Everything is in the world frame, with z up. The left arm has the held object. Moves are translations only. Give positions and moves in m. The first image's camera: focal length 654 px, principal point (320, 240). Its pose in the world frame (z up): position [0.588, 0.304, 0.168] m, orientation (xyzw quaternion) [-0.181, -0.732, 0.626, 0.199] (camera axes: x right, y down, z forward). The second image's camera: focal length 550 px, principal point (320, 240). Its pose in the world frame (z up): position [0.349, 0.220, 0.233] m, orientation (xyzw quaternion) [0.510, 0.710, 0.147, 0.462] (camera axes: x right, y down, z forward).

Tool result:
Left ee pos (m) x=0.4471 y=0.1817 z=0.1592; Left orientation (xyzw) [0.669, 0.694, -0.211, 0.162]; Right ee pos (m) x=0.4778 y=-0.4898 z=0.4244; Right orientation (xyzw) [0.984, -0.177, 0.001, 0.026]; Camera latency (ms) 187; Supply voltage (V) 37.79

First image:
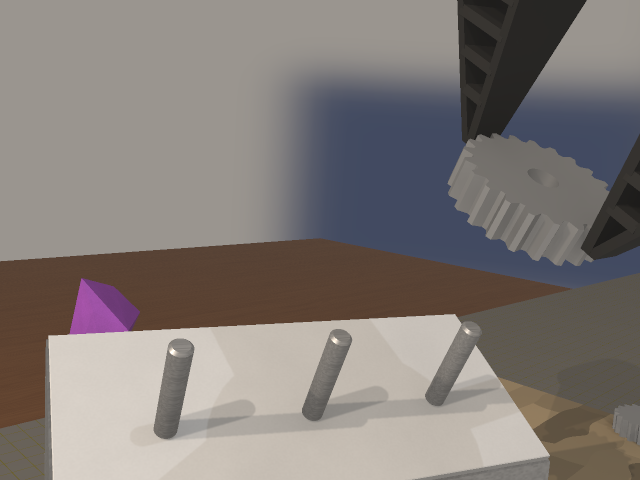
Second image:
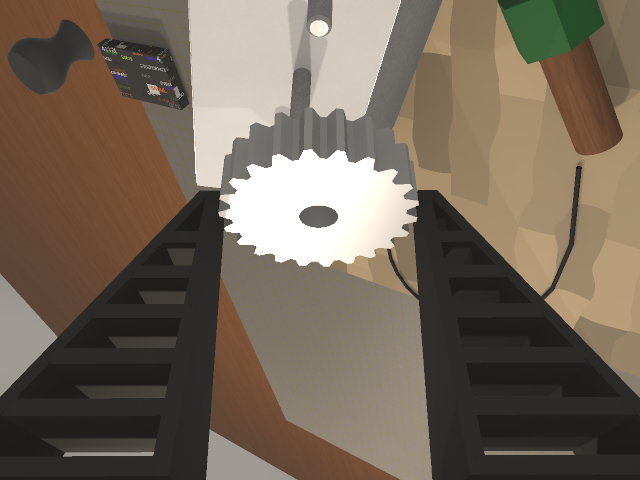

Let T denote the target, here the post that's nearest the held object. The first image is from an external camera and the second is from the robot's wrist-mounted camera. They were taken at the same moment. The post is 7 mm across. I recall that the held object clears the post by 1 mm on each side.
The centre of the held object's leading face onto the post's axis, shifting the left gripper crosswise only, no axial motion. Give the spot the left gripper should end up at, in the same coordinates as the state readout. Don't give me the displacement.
x=0.4407 y=0.1805 z=0.1603

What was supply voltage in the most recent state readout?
37.79 V
